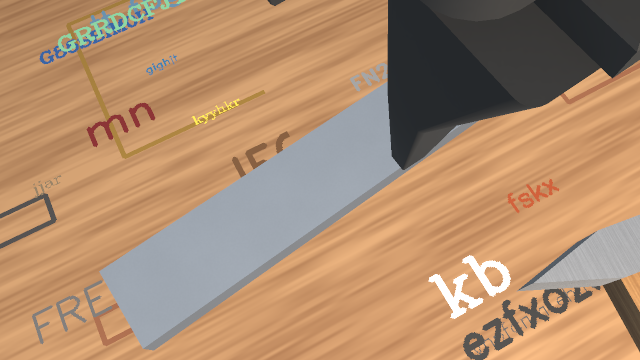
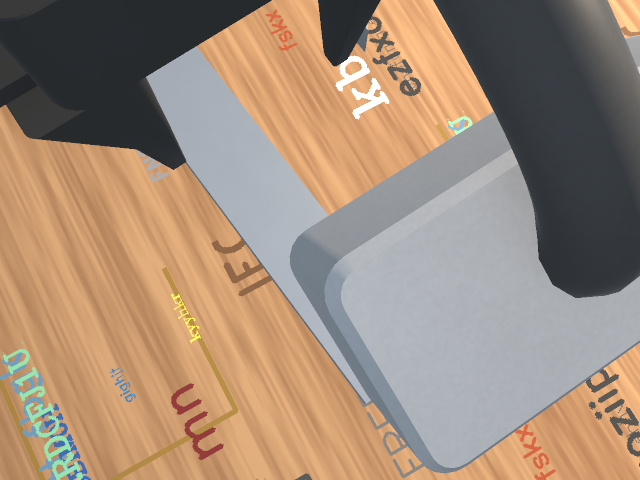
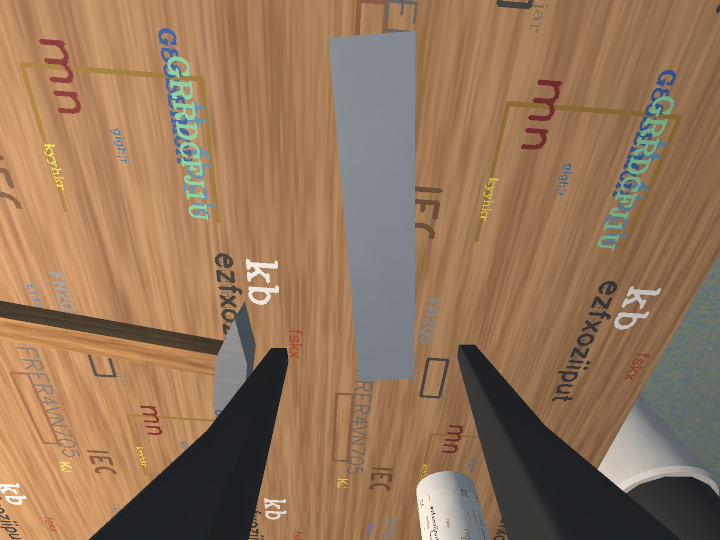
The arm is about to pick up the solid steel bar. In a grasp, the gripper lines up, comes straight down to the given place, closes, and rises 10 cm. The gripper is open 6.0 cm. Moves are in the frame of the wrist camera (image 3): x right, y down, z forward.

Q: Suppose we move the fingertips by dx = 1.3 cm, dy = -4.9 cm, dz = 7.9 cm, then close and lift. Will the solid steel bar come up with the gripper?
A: Yes
